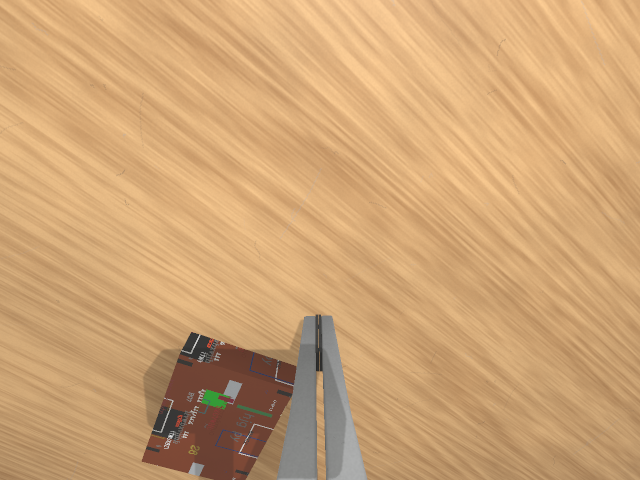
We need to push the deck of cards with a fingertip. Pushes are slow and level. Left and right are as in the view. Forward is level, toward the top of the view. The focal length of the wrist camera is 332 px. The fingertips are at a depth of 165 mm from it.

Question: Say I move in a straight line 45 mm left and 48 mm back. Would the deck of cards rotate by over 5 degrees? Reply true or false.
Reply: false
